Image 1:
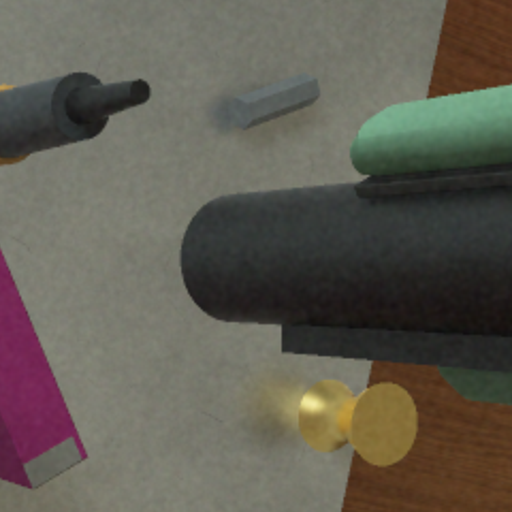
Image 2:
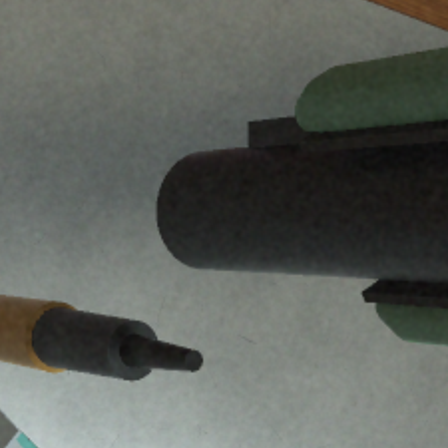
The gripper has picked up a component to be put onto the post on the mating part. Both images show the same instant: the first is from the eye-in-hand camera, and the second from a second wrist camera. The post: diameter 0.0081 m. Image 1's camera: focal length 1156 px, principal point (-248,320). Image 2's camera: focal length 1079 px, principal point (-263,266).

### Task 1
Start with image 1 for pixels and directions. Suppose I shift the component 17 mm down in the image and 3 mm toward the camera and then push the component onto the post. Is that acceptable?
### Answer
Not yet. That move goes the wrong way. Move the component 17 mm up in the image and 3 mm toward the camera. Then guide it straight on.
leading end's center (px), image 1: (232,258)
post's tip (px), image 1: (140,91)
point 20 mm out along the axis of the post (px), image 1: (289,55)
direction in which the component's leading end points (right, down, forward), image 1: [-0.29, -0.04, 0.95]
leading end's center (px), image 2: (203,210)
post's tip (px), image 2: (193,361)
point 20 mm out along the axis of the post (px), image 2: (343,386)
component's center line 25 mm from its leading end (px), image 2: (424,206)
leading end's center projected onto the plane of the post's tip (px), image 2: (156,211)
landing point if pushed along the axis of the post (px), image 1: (182,259)
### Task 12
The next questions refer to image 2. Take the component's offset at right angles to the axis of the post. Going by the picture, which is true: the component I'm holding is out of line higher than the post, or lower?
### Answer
higher
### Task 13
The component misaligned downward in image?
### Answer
No
